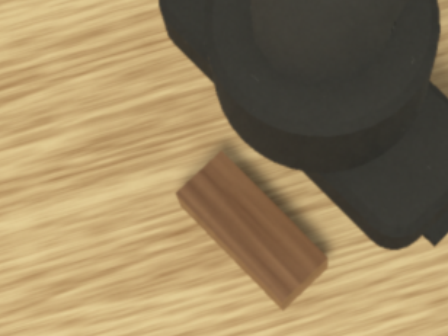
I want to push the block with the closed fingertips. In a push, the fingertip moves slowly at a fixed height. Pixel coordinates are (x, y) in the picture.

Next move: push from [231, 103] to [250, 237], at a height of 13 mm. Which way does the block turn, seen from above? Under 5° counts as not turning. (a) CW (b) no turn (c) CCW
c
